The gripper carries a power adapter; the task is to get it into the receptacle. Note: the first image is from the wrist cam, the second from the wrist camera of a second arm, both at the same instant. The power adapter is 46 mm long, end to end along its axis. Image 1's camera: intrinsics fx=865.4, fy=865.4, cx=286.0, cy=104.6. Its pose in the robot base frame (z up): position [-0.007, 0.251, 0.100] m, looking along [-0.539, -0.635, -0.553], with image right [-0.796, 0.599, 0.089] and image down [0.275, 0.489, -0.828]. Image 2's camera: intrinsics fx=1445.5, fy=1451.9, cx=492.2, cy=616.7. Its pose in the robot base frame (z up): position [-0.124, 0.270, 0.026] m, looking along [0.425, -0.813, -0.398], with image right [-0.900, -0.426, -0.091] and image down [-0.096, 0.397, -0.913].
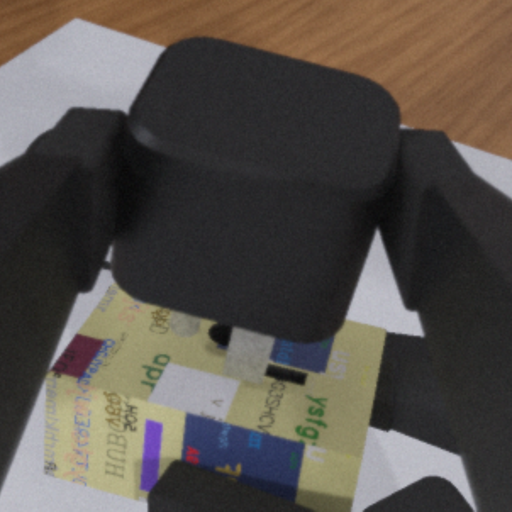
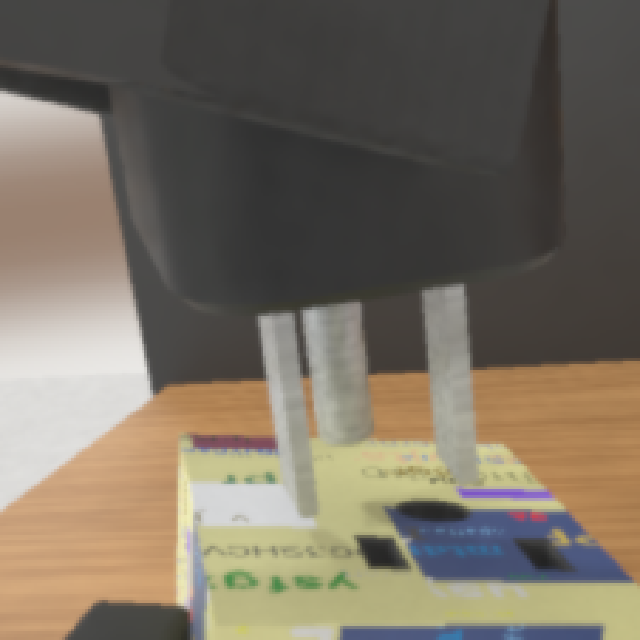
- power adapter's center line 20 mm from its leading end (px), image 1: (239, 248)
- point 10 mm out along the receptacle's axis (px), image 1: (267, 292)
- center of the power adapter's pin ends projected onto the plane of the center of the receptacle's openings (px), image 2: (361, 509)
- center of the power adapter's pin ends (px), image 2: (364, 463)
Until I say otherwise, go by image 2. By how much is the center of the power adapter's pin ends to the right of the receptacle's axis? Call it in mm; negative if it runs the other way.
-7.2
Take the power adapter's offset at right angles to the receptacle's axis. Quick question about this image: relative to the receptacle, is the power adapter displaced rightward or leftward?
It's displaced leftward.
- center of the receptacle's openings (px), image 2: (449, 532)
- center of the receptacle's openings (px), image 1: (260, 341)
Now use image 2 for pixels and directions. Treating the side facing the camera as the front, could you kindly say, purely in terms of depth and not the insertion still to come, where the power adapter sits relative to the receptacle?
Behind it
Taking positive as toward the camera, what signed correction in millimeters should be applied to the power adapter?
+4.4 mm
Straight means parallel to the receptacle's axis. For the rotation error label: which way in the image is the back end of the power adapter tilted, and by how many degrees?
Left, 9.2°
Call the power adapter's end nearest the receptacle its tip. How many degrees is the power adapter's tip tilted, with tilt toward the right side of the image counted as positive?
9.2°
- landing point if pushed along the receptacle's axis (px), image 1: (217, 356)
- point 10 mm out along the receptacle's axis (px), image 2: (459, 408)
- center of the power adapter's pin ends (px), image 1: (219, 337)
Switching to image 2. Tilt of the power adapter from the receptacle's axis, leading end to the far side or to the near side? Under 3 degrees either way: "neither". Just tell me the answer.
far side
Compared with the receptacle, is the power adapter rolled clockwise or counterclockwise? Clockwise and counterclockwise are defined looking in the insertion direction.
counterclockwise
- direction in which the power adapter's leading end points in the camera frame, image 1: [-0.19, 0.80, 0.57]
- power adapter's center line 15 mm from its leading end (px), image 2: (343, 281)
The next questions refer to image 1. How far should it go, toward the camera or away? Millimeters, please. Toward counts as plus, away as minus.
-5.0 mm
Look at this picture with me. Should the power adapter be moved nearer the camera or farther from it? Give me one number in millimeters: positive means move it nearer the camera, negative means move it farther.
-5.0 mm
